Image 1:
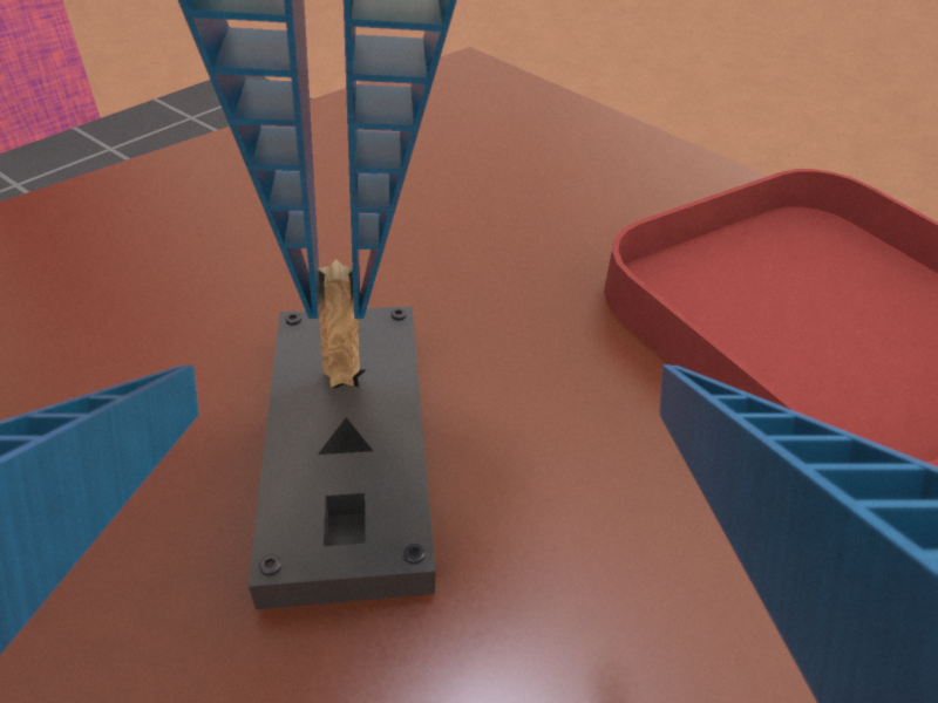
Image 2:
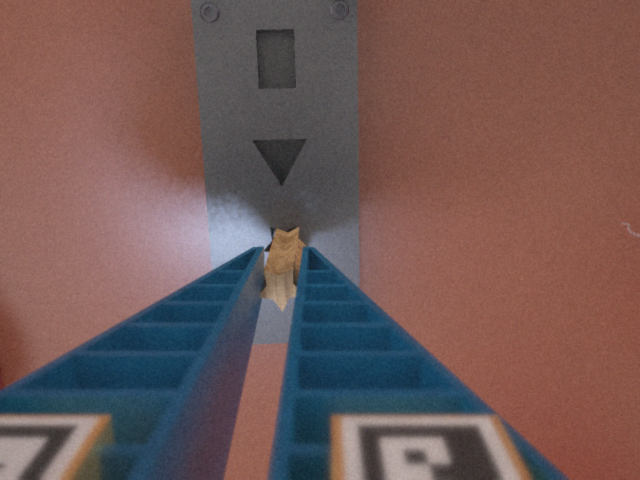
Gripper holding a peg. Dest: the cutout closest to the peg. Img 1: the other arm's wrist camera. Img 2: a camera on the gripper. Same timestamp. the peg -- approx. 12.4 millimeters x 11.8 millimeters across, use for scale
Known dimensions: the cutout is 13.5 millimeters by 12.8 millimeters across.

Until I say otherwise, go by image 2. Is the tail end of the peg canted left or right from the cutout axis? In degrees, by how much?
Left, 3 degrees

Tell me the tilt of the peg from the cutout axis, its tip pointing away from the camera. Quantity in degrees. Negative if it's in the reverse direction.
0

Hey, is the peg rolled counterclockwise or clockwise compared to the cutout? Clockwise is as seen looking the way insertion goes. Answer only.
Counterclockwise

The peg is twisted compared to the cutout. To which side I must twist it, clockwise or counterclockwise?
Clockwise
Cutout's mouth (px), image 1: (346, 375)
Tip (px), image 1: (341, 375)
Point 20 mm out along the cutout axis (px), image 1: (341, 332)
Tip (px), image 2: (289, 242)
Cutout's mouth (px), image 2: (284, 243)
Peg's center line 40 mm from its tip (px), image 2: (281, 282)
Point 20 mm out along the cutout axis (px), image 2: (283, 261)
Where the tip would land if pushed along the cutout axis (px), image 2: (289, 242)
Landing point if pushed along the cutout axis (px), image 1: (341, 376)

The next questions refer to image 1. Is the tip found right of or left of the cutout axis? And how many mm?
Left, 1.7 mm

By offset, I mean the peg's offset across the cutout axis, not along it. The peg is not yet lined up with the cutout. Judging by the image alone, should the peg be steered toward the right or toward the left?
Toward the right
